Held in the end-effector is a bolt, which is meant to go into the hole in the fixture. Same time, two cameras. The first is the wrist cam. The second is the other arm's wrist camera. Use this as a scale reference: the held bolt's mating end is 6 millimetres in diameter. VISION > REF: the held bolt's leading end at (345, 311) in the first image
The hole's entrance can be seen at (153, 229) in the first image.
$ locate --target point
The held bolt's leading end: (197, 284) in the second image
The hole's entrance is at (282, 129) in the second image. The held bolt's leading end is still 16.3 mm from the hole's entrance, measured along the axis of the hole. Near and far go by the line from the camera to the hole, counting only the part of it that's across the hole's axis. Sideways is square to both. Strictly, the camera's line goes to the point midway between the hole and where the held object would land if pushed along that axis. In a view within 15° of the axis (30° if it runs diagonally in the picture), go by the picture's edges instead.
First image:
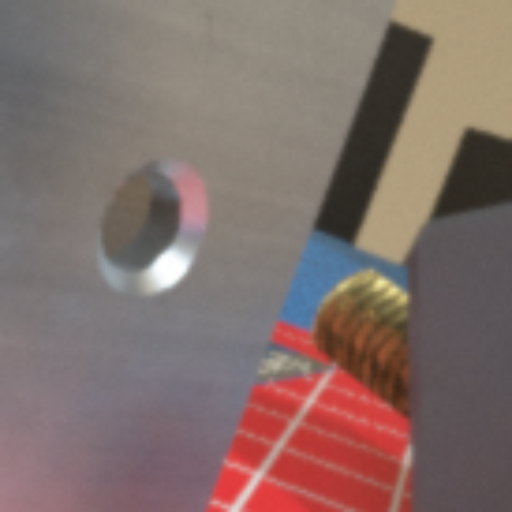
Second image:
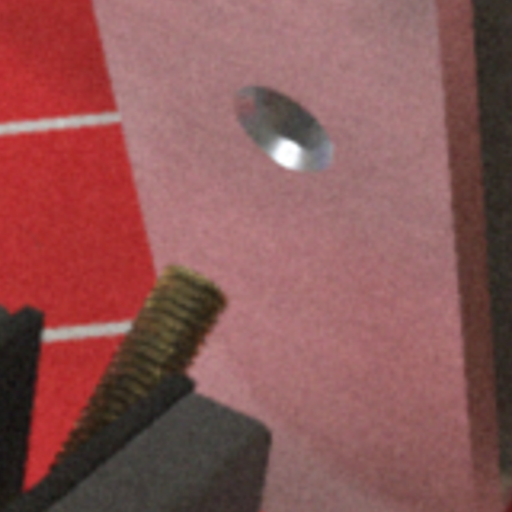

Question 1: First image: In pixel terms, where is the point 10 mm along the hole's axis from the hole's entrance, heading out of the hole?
(250, 275)
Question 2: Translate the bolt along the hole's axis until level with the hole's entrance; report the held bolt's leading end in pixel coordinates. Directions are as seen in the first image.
(178, 232)
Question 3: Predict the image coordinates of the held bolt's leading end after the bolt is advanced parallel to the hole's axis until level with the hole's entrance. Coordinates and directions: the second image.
(306, 138)
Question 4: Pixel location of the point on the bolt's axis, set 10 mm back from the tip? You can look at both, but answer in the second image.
(133, 395)
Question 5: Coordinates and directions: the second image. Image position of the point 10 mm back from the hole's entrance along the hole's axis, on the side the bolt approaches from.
(216, 215)
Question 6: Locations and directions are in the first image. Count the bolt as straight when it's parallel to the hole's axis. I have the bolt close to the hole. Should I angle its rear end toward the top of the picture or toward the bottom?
Top
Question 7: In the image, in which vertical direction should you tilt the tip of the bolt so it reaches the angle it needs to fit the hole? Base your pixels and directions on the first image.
Down
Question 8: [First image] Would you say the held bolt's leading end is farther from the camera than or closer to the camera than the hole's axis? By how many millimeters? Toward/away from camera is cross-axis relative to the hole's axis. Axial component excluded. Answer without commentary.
2 mm farther
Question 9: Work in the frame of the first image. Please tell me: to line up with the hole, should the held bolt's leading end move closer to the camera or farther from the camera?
Closer
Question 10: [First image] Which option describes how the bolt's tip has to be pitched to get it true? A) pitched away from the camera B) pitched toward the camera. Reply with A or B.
A
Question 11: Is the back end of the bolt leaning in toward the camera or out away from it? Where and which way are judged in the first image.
away
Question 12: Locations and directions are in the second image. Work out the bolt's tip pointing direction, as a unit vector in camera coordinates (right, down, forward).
[0.46, -0.75, 0.47]
